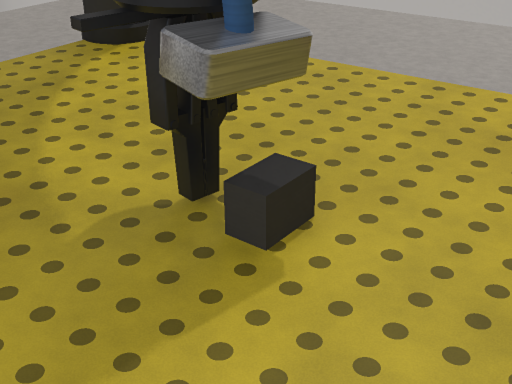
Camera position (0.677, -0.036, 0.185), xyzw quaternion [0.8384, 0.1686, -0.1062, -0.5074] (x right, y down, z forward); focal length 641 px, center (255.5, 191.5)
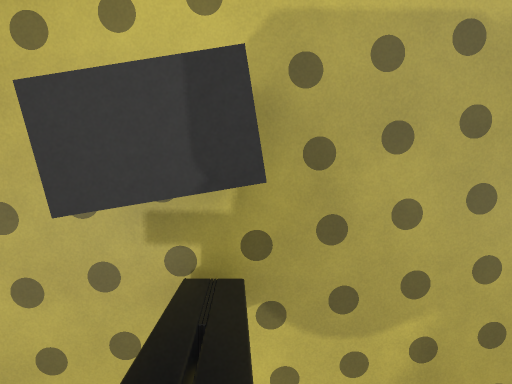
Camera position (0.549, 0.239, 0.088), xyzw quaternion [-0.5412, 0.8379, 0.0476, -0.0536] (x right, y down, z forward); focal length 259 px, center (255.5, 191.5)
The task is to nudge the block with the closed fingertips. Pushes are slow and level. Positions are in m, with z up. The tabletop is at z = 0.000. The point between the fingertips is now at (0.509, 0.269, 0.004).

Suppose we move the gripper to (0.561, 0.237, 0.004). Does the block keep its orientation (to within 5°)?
No.

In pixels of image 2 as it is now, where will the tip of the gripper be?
(235, 118)

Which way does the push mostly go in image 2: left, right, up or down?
up
